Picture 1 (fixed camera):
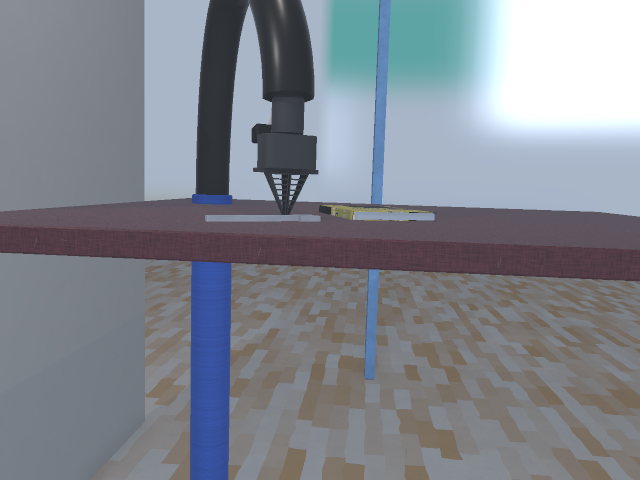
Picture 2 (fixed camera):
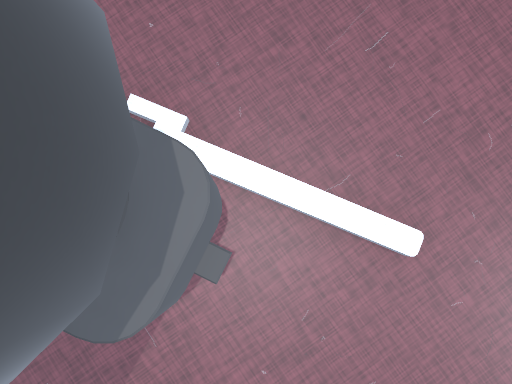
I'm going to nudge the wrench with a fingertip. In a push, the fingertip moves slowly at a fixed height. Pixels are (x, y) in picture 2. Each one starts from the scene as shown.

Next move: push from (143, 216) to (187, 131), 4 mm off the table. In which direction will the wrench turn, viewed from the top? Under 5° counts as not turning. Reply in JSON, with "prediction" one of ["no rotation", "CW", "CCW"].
{"prediction": "CW"}

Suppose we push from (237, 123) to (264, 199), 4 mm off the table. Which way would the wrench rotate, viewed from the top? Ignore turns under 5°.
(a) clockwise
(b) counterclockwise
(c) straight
c

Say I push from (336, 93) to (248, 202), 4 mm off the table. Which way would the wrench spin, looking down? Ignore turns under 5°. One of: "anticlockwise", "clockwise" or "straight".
clockwise
